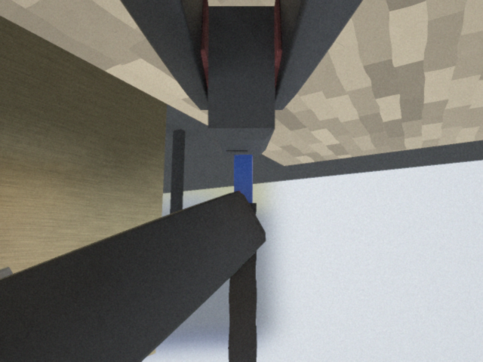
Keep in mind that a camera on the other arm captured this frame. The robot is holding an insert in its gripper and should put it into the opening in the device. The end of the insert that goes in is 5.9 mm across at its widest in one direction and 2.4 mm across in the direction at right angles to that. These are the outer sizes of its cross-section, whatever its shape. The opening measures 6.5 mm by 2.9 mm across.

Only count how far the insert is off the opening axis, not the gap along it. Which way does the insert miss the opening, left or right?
right

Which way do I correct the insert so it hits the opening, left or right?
left

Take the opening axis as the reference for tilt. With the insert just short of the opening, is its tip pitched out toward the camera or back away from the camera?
Back away from the camera

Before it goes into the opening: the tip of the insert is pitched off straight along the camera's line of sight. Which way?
Away from the lens
